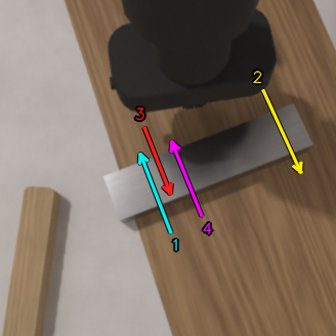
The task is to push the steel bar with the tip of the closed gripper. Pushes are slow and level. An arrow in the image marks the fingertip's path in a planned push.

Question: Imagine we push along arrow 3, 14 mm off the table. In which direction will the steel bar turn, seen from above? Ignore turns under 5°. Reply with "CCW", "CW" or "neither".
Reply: CCW
